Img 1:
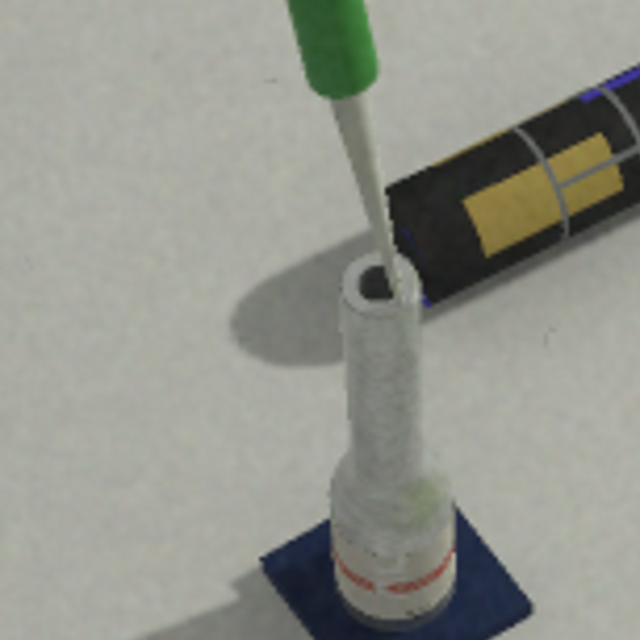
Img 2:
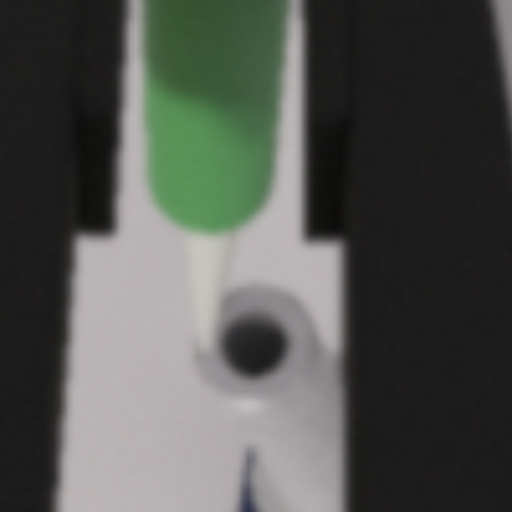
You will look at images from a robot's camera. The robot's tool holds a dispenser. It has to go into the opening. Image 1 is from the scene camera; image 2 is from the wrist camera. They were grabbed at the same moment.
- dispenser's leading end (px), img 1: (399, 302)
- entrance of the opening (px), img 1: (379, 283)
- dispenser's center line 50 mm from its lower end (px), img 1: (335, 43)
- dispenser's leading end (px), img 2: (205, 344)
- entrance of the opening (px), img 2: (254, 344)
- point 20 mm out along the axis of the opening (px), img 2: (215, 280)
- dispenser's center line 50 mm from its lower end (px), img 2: (211, 148)
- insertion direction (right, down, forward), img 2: [0.17, 0.45, 0.88]
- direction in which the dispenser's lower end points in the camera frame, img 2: [-0.01, 0.47, 0.88]
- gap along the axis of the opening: 0 mm
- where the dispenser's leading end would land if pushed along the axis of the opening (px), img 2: (206, 344)
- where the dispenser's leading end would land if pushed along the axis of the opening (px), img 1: (399, 303)
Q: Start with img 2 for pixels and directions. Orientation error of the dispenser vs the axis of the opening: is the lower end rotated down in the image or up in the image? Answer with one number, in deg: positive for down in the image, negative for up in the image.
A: 0.9
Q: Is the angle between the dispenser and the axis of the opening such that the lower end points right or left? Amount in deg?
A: left, 10.5 degrees
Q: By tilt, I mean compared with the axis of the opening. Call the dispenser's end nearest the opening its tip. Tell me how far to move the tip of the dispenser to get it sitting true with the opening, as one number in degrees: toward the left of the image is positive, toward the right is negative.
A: -10.5°
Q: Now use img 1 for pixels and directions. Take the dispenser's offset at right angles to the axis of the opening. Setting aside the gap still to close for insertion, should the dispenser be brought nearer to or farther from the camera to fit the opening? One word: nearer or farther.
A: farther
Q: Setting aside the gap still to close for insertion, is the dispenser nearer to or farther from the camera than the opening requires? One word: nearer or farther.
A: nearer
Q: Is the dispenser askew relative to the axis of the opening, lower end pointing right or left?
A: right
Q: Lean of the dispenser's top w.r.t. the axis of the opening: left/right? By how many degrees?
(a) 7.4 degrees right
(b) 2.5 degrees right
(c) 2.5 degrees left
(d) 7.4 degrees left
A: d
